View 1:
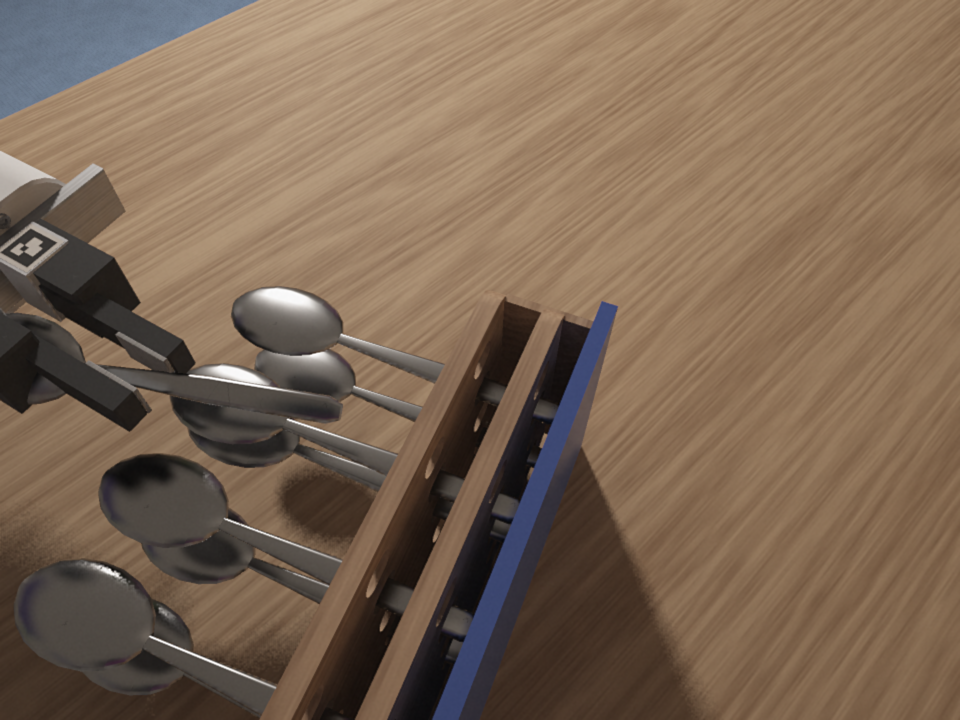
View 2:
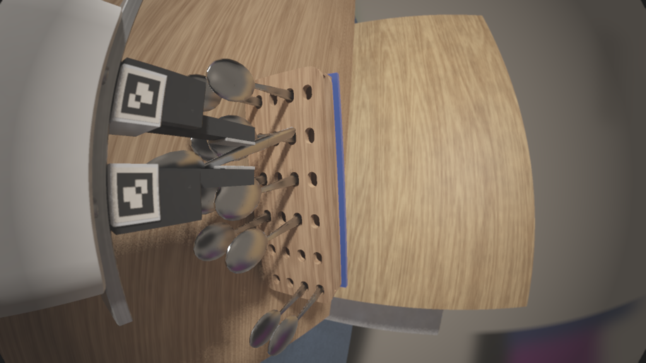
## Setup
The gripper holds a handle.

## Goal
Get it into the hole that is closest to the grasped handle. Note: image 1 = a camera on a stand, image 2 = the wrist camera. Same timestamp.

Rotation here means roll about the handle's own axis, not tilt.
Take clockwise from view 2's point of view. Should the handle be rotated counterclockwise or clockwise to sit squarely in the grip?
counterclockwise
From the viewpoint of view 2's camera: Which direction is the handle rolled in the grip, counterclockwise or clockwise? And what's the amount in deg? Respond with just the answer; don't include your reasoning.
clockwise, 31°
